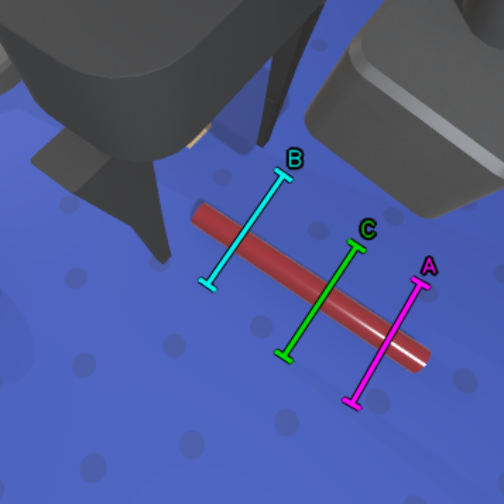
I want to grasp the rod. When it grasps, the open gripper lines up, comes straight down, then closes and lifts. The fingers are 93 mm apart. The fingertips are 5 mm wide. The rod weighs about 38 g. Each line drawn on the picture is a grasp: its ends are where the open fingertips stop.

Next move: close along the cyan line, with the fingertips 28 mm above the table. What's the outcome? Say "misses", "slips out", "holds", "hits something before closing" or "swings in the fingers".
misses
